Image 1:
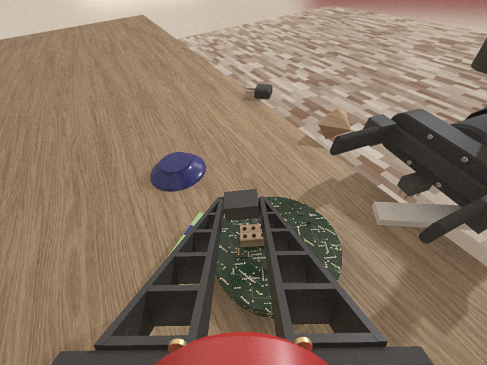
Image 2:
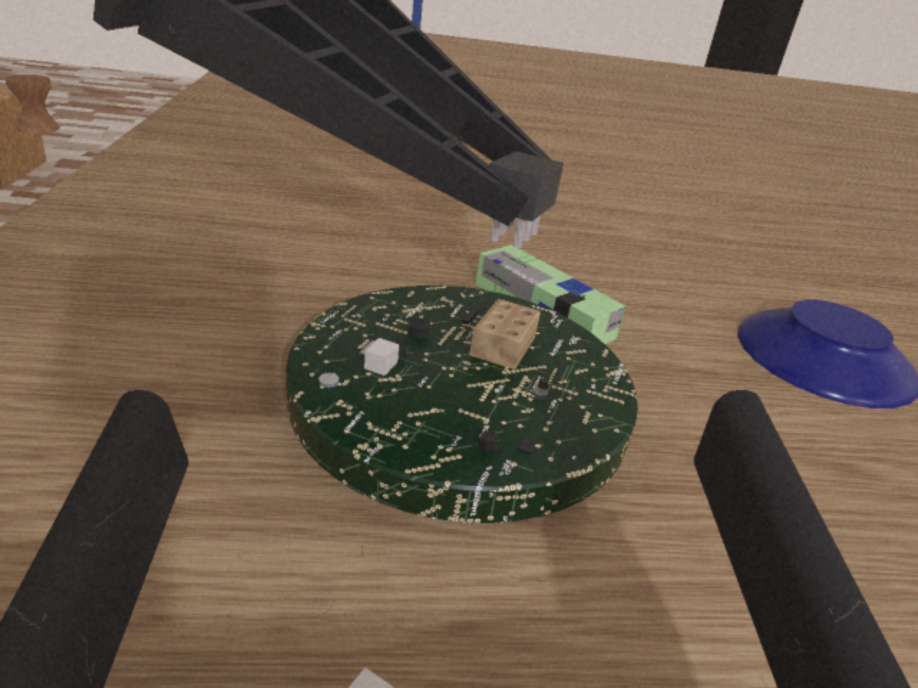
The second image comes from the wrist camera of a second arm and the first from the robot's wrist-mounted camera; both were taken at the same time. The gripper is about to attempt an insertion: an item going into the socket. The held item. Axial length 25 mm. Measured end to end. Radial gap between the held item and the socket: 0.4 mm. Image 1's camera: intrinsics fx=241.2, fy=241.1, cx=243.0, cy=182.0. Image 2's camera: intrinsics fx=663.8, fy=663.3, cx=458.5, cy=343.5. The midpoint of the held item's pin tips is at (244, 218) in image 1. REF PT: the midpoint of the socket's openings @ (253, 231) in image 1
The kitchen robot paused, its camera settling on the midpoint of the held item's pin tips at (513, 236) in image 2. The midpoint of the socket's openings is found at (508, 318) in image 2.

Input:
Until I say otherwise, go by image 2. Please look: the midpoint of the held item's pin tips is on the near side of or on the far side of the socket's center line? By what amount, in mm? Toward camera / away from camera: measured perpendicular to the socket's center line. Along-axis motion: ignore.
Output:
7.3 mm to the far side
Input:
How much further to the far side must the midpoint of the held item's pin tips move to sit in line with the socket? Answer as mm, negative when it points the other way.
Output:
-7.3
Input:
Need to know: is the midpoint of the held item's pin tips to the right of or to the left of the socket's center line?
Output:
left
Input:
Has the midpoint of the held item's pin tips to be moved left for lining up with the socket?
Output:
no
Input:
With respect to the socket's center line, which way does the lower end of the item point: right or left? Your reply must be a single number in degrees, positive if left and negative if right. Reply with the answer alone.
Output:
1
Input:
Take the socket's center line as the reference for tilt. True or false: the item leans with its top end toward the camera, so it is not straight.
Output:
False
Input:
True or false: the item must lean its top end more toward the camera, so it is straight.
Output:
True
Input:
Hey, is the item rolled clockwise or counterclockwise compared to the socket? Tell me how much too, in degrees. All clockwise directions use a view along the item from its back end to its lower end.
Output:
2° clockwise
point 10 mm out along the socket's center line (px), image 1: (253, 225)
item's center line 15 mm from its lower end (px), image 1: (242, 206)
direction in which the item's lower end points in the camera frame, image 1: [0.13, 0.70, 0.70]
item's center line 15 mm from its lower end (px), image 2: (522, 192)
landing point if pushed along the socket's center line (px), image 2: (501, 307)
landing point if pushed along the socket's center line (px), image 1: (246, 236)
